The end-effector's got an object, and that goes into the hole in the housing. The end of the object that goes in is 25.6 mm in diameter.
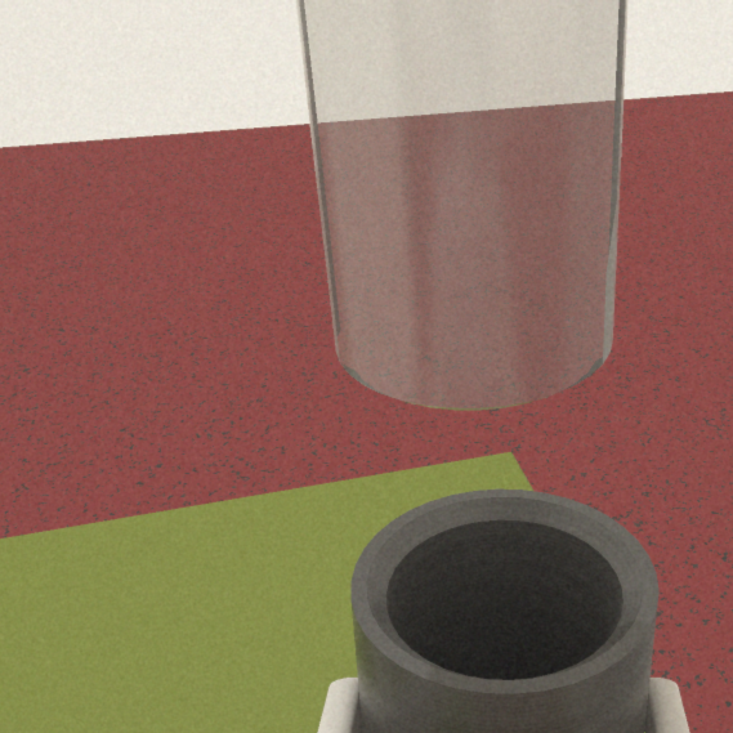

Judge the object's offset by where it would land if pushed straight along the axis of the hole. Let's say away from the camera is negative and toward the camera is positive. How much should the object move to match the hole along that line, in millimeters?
-2.0 mm
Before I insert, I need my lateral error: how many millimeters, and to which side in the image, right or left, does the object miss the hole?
3.0 mm, left
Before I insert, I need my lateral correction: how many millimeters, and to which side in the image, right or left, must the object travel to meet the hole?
3.0 mm, right
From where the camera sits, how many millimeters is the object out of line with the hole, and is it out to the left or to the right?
3.0 mm, to the left
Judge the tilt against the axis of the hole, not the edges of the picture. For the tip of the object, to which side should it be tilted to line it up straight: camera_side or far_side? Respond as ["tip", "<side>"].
["tip", "camera_side"]
